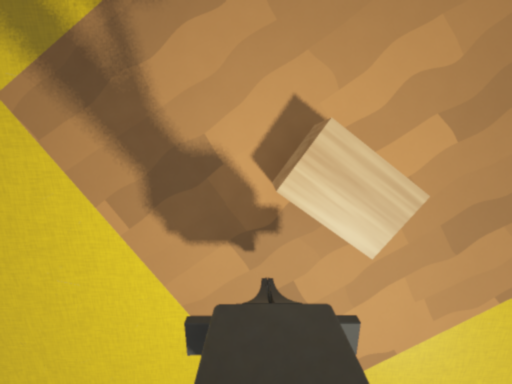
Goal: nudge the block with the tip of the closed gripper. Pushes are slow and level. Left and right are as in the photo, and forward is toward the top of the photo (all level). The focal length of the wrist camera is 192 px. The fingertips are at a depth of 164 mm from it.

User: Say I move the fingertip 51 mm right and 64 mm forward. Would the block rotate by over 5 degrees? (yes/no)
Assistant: no
